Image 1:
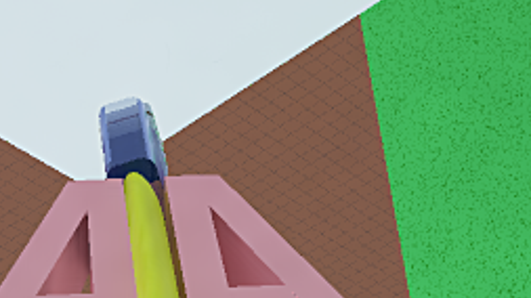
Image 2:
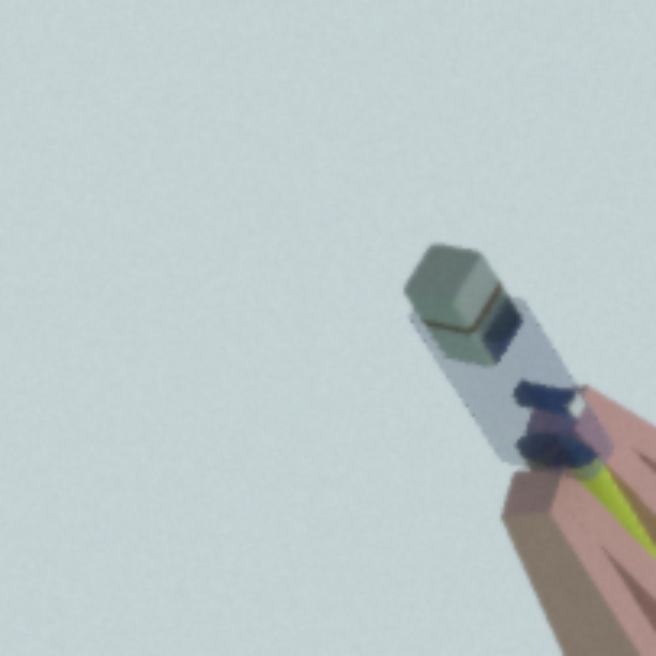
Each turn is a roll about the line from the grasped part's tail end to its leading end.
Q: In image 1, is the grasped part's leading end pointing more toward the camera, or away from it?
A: away
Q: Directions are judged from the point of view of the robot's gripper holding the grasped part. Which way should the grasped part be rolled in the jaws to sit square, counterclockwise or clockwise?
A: clockwise
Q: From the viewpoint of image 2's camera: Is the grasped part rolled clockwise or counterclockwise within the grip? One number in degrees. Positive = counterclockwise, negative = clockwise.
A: -15
